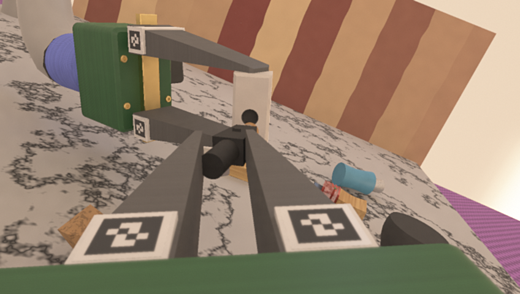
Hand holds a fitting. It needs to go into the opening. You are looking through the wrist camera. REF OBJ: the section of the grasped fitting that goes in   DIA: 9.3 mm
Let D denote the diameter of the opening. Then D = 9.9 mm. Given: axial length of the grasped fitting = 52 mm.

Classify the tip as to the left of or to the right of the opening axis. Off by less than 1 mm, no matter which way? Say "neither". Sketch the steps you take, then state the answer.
Tip at (250, 130), opening at (249, 117)
Gap along the axis ≈ 16.7 mm
Pushed straight in, it lands at (253, 122)
Its miss has a component of 4.3 px to the right
Scale that way ≈ 1.75 px/mm
Offset = 4.3 / 1.75 = 2.5 mm
Answer: right

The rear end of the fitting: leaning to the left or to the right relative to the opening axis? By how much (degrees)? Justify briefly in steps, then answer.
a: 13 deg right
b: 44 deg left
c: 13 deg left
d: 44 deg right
Tip at (250, 130)
50 mm back along its center line: (212, 165)
If it were straight, that would be at (240, 168)
The difference has a component of 28.1 px to the left
At about 2.47 px/mm, that's 28.1 / 2.47 = 11.4 mm
Its rear end leans asin(11.4 / 50) = 13° that way, so its tip points to the right
Answer: c

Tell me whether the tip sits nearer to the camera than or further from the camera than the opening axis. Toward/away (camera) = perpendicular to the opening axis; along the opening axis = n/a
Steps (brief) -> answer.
Tip at (250, 130), opening at (249, 117)
Gap along the axis ≈ 16.7 mm
Pushed straight in, it lands at (253, 122)
Its miss has a component of 3.4 px further from the camera
Scale that way ≈ 1.68 px/mm
Offset = 3.4 / 1.68 = 2.0 mm
Answer: further

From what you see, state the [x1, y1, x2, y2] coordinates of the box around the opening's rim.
[241, 109, 258, 125]

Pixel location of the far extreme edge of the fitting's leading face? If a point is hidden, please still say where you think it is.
(248, 138)

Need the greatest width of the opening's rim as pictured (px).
17

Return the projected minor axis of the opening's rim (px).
17

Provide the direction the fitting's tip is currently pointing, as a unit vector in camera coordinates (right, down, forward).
[0.29, -0.32, 0.90]

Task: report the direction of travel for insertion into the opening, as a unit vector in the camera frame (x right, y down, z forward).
[0.06, -0.34, 0.94]
